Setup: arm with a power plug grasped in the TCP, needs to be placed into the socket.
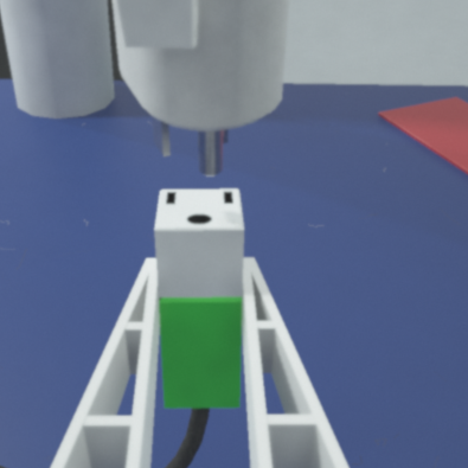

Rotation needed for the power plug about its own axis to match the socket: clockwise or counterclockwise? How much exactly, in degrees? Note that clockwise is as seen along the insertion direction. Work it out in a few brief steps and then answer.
Across its tip, its midline runs from (166, 163) to (231, 148)
Matched to the socket, that would run from (164, 156) to (234, 155)
So it's rolled about 21° counterclockwise
Answer: Clockwise, 21°
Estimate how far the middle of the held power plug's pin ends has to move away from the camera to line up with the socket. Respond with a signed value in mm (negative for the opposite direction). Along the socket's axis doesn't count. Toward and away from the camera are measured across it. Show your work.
Tip at (199, 155), socket at (199, 207)
Gap along the axis ≈ 12.2 mm
Pushed straight in, it lands at (200, 210)
Its miss has a component of 3.5 px towards the camera
Scale that way ≈ 1.95 px/mm
Offset = 3.5 / 1.95 = 1.8 mm
Answer: 1.8
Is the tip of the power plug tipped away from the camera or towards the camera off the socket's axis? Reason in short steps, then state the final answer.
If it were straight, the power plug would be seen about 70° from end-on
It's seen about 58° from end-on
Its rear end leans 70 - 58 = 12° towards the camera, so its tip points away from the camera
Answer: Away
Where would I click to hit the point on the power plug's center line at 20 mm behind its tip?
(197, 61)
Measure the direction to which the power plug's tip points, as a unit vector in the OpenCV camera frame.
[0.01, 0.74, 0.68]
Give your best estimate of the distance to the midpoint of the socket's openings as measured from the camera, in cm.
14.1 cm
